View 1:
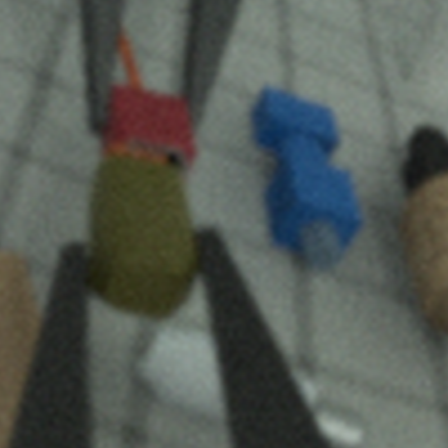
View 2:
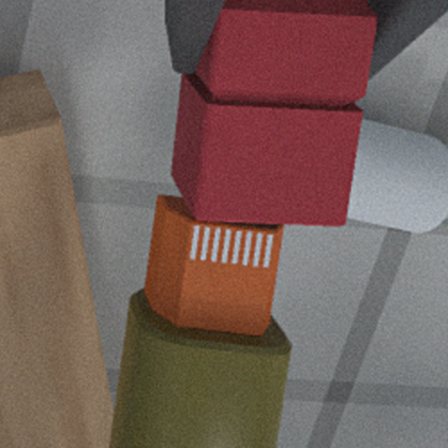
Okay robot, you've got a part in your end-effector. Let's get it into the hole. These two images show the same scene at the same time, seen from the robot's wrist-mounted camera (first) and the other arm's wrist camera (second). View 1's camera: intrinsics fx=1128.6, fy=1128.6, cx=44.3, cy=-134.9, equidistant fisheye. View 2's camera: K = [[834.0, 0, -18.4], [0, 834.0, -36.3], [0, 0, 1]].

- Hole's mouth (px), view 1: (149, 165)
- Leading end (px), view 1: (134, 165)
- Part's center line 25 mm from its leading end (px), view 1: (139, 219)
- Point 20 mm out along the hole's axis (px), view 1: (157, 222)
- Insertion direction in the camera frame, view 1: [0.01, -0.25, 0.97]
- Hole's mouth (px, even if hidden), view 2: (253, 200)
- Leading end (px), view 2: (223, 212)
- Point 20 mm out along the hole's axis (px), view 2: (232, 364)
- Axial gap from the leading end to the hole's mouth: 0.14 cm
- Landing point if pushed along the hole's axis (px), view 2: (225, 200)
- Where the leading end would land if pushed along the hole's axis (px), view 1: (134, 161)
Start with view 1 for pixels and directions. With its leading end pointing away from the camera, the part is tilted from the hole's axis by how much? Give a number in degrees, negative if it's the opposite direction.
8
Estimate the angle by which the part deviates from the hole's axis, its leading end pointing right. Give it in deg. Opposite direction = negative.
1
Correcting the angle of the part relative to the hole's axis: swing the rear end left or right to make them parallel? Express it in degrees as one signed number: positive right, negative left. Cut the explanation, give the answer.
1
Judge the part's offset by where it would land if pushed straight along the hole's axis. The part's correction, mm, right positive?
2.8 mm
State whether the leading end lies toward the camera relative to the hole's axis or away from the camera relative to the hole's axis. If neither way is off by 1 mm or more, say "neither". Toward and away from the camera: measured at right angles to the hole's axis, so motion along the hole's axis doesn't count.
Toward
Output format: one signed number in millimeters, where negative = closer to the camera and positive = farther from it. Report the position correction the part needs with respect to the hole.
1.4
